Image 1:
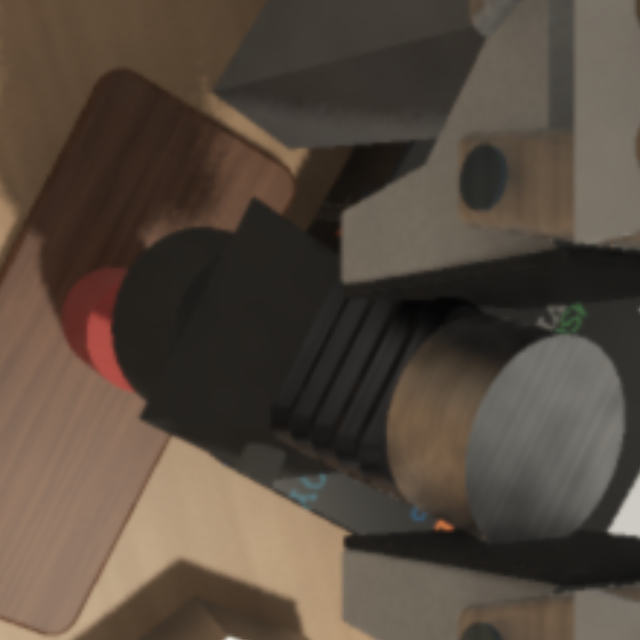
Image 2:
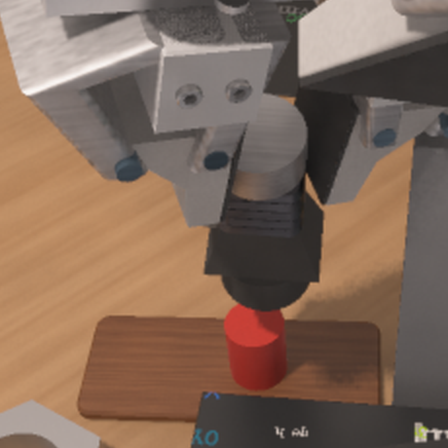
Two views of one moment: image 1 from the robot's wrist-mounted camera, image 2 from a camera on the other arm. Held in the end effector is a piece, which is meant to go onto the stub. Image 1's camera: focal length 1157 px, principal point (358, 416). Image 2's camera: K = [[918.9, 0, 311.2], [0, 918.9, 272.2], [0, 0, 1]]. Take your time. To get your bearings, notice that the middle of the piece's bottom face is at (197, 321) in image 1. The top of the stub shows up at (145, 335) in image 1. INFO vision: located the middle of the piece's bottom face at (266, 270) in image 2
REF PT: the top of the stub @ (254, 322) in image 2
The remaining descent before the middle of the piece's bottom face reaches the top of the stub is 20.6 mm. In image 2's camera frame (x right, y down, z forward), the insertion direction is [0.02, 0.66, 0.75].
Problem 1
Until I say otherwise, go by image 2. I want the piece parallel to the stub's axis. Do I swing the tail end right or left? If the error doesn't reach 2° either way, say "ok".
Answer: ok
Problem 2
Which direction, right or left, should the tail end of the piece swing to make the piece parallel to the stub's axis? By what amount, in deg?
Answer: 0°
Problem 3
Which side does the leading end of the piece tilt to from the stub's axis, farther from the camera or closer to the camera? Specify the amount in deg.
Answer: farther, 15°
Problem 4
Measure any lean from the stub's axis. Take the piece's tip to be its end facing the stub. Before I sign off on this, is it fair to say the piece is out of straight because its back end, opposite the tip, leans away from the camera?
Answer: No
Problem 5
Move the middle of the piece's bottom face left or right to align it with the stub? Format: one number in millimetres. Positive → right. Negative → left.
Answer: -4
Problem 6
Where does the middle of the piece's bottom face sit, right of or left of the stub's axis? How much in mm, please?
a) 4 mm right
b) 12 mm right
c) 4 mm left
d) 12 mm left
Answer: a
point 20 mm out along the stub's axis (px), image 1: (183, 355)
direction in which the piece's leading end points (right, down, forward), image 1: [-0.60, -0.24, 0.76]
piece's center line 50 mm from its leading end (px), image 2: (259, 156)
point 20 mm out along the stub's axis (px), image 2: (248, 272)
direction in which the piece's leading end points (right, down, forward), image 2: [-0.02, 0.45, 0.89]
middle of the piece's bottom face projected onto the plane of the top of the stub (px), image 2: (270, 321)
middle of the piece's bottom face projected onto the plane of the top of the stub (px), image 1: (156, 305)
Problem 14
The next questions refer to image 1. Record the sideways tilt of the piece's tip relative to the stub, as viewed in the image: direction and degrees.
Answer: Left, 14°
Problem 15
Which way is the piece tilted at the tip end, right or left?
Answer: Left
